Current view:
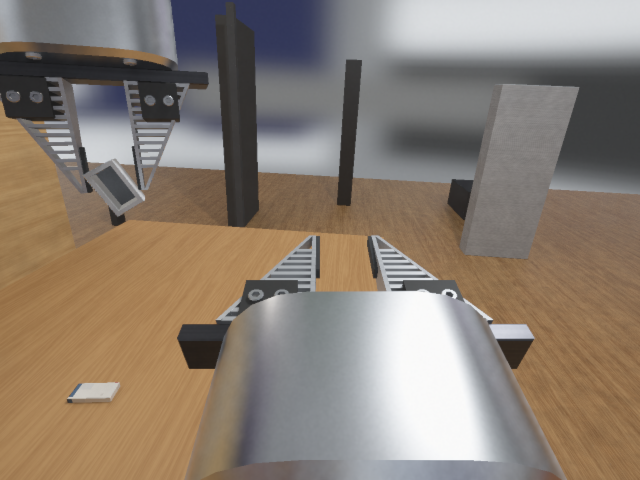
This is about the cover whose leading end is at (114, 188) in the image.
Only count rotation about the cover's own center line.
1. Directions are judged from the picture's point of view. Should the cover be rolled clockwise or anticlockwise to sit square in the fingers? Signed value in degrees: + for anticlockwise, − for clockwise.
-28
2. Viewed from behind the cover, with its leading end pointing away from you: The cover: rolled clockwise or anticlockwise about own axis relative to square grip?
Clockwise
